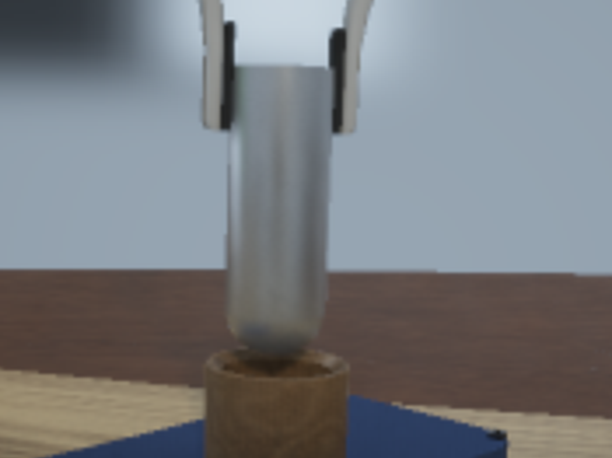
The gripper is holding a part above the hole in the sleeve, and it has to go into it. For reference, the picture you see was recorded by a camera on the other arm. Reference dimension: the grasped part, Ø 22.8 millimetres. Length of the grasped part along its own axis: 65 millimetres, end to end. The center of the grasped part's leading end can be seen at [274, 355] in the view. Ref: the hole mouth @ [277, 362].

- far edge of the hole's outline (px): [278, 350]
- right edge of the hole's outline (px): [334, 364]
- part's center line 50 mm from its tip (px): [280, 134]
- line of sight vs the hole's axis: 76.7°
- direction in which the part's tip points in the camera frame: [-0.04, 0.98, 0.17]
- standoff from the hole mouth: 0.9 mm
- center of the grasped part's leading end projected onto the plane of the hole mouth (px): [274, 358]
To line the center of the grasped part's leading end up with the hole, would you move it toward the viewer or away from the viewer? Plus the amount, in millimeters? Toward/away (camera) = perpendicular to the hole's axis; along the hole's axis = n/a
Can't tell exactly from this view: probably between 6.0 mm toward and 9.0 mm away. A closer look or another angle would help.
